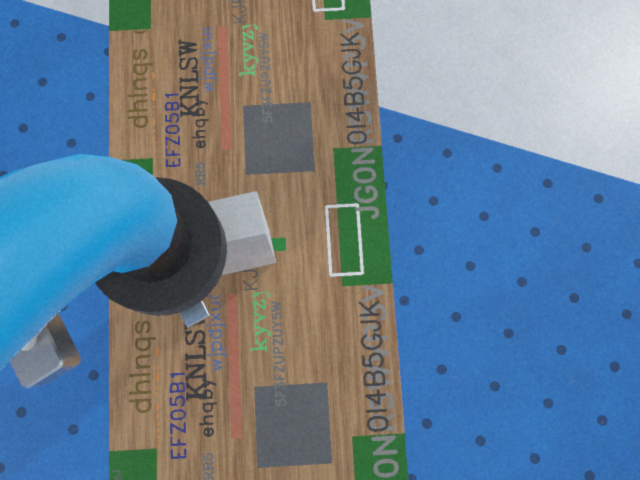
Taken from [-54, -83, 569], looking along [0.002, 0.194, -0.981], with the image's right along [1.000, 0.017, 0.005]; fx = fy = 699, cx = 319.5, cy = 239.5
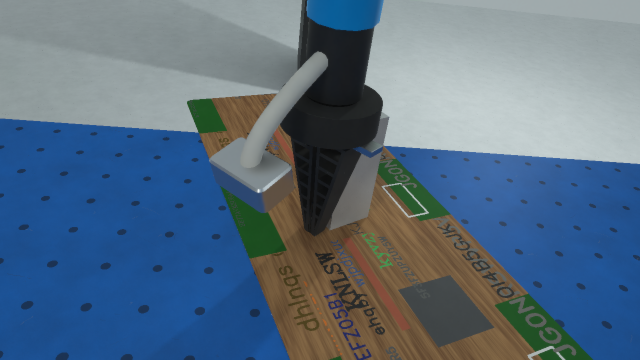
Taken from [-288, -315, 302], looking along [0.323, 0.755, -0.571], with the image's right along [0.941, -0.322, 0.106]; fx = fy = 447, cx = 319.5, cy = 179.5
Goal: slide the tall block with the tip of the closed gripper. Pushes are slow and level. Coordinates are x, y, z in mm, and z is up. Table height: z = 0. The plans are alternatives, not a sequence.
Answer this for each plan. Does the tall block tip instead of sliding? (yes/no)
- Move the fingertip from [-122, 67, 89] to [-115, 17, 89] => yes
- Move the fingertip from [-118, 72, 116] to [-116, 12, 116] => yes
